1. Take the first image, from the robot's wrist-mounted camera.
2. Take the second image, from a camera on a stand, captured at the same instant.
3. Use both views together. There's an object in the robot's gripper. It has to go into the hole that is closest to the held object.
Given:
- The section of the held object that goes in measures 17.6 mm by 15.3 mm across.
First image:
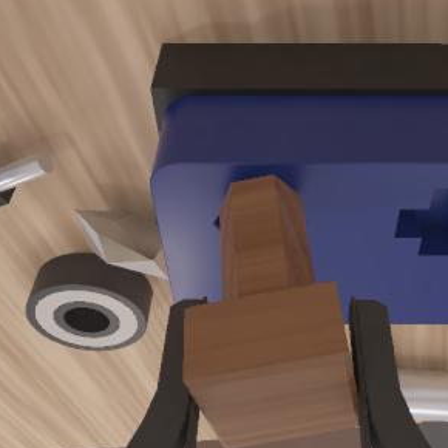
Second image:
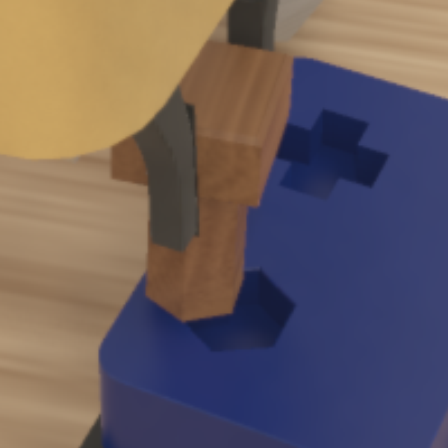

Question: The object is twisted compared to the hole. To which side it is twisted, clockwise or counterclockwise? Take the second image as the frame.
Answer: Counterclockwise

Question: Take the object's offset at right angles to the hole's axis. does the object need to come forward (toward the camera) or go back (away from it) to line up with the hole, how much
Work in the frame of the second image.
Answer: forward, 3.3 mm

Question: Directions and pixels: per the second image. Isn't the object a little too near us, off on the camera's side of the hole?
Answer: No

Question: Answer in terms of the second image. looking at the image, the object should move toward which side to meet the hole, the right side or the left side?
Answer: the right side

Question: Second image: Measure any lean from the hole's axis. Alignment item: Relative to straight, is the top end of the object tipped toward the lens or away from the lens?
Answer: The top end is tipped 5° away from the lens.

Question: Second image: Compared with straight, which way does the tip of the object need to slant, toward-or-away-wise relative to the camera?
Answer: Away from the camera

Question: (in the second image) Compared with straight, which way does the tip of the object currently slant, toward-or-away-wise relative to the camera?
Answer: Toward the camera

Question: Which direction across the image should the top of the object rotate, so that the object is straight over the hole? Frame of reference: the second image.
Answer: Left
